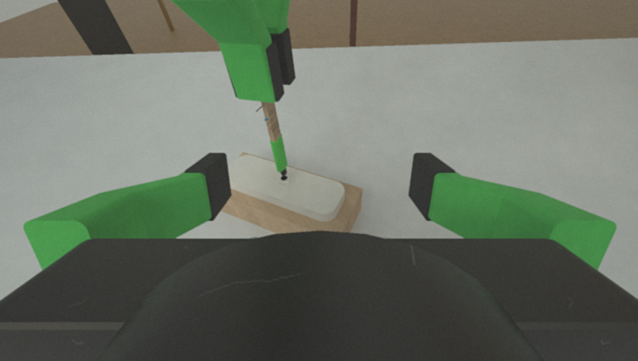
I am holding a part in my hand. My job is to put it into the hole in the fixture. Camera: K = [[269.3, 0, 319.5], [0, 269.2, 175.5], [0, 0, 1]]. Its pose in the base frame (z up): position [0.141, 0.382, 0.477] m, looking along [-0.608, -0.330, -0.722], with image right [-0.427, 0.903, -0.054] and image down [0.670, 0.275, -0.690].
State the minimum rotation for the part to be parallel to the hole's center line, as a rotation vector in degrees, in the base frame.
[0, 0, 0]

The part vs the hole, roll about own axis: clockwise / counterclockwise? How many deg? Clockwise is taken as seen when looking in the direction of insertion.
Hard to tell from this view: probably between 14° clockwise and 36° counterclockwise. A closer look or another angle would help.

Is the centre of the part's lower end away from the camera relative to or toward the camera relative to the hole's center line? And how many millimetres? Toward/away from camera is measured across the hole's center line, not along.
away, 1.7 mm

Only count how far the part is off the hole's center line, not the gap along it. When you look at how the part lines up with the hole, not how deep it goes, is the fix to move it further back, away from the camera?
No

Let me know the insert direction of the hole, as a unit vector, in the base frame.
[0.00, 0.00, -1.00]

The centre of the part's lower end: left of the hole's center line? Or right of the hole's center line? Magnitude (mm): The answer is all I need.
right, 0.6 mm

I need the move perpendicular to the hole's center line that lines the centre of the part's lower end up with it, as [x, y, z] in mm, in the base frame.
[1.7, 0.6, 0.0]

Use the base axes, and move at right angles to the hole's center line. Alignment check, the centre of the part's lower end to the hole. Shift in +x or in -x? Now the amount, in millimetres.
+x, 1.7 mm
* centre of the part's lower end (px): (283, 173)
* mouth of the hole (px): (284, 177)
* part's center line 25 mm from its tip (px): (278, 148)
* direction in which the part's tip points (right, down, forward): [0.06, 0.69, 0.72]
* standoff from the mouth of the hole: 3.1 mm
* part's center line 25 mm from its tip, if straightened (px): (278, 148)
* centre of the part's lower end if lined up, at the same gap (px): (283, 175)
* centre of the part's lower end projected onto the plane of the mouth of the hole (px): (284, 176)
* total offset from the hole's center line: 1.8 mm
